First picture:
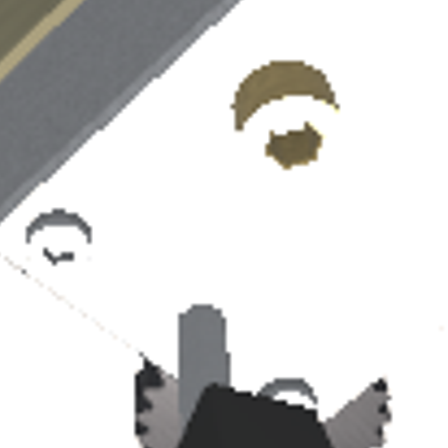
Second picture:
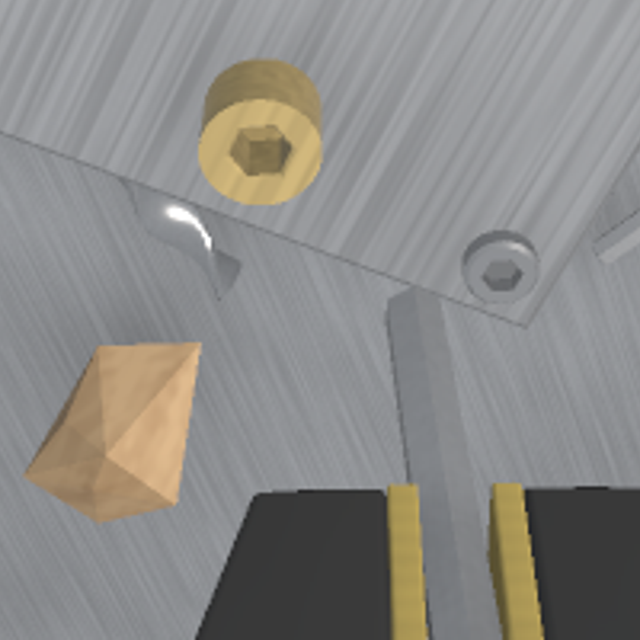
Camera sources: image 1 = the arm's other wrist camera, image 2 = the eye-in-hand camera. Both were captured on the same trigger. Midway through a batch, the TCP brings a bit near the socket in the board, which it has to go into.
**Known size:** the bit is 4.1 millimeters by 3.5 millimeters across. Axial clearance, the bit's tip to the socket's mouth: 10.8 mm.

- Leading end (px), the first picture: (202, 319)
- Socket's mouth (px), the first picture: (294, 144)
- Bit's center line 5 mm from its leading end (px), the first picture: (204, 368)
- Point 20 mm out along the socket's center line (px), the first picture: (339, 313)
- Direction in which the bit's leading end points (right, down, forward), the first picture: [0.00, -0.46, 0.89]
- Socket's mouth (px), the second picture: (260, 153)
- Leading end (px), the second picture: (412, 307)
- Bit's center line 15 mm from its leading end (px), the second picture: (440, 482)
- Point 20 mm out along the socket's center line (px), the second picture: (249, 339)
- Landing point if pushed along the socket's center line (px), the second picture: (403, 212)
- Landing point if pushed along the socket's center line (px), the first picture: (190, 230)
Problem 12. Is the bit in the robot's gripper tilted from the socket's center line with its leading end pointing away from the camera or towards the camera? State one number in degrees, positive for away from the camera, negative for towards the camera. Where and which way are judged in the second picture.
-2
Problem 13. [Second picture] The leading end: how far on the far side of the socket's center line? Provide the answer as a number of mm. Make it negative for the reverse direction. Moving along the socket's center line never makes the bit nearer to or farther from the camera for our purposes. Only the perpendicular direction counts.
5.3
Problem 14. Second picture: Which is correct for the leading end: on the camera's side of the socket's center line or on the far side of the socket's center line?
Far side
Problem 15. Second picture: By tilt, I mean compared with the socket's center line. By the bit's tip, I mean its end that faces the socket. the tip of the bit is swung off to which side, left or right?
left
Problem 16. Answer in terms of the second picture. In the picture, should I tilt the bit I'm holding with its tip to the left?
No
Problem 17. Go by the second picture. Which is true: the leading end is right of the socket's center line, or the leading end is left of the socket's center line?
Right
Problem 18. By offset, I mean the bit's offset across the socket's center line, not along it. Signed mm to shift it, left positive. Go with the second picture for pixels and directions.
10.2 mm
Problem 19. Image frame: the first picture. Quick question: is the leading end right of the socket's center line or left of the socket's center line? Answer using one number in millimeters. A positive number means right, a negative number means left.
-9.6
